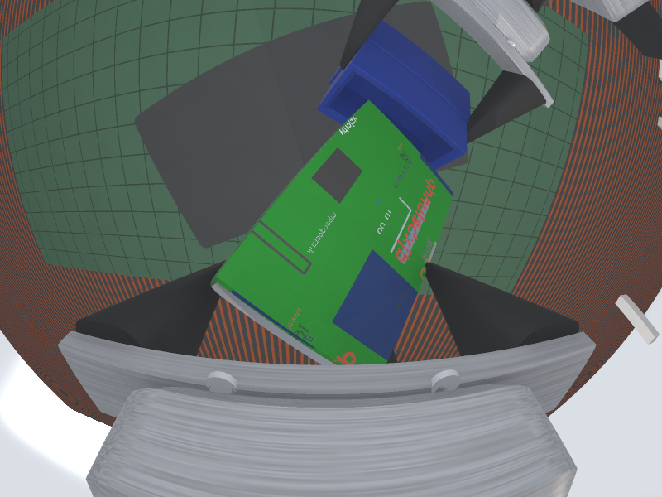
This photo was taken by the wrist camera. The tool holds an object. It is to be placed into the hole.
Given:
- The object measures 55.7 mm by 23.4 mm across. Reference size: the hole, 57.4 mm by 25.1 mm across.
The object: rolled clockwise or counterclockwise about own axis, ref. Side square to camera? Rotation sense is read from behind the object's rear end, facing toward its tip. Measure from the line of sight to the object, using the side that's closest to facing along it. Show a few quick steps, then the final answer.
Across its tip, its midline runs from (354,114) to (434,199)
Square to the camera, that would run from (345,128) to (448,189)
So it's rolled about 21° clockwise
Final answer: Clockwise
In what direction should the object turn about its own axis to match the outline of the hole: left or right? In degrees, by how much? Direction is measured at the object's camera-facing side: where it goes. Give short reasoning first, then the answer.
Across its tip, its midline runs from (354,114) to (434,199)
Matched to the hole, that would run from (353,115) to (436,198)
So it's rolled about 2° right
Final answer: Left, 2 degrees
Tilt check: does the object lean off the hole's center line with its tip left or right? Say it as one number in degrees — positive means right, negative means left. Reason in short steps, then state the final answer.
Tip at (397,157)
50 mm back along its center line: (348,239)
If it were straight, that would be at (370,257)
The difference has a component of 25.7 px left
At about 2.8 px/mm, that's 25.7 / 2.8 = 9.2 mm
Its rear end leans asin(9.2 / 50) = 11° that way, so its tip points right
Final answer: 11
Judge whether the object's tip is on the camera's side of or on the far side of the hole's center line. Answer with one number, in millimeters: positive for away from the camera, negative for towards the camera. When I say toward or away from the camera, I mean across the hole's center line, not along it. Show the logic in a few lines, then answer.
Tip at (397,157), hole at (391,128)
Gap along the axis ≈ 11.5 mm
Pushed straight in, it lands at (401,141)
Its miss has a component of 9.3 px away from the camera
Scale that way ≈ 1.51 px/mm
Offset = 9.3 / 1.51 = 6.2 mm
Final answer: 6.2
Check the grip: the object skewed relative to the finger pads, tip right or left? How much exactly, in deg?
Right, 29 degrees
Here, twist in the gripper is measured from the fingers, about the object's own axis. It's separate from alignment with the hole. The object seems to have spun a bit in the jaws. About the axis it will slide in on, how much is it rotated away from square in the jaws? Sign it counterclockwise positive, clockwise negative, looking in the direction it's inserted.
-32°
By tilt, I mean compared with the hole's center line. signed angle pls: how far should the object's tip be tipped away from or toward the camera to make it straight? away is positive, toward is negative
-8°
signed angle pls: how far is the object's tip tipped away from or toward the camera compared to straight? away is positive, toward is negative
+8°
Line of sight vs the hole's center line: 42 degrees
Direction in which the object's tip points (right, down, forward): [0.48, -0.76, 0.45]
